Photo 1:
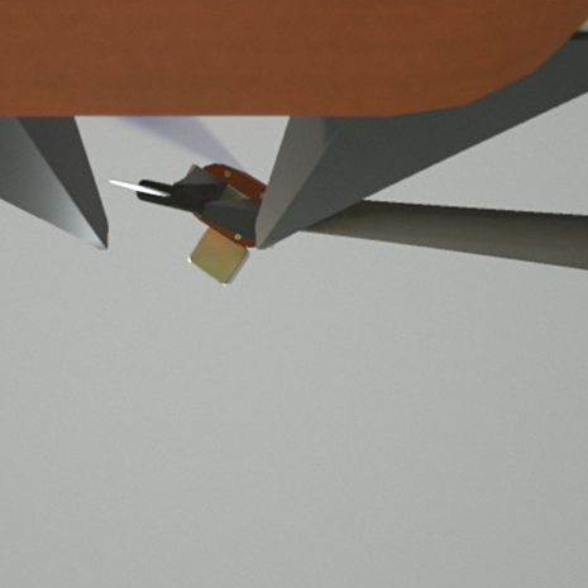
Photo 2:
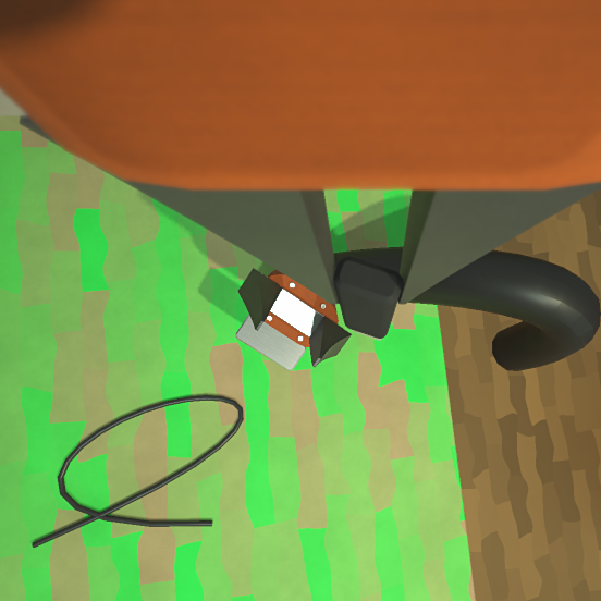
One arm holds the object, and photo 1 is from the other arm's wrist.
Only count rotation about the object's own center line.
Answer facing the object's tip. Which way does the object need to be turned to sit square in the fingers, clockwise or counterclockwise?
Clockwise

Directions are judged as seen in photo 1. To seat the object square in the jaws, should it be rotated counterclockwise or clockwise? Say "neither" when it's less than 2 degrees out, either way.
Clockwise
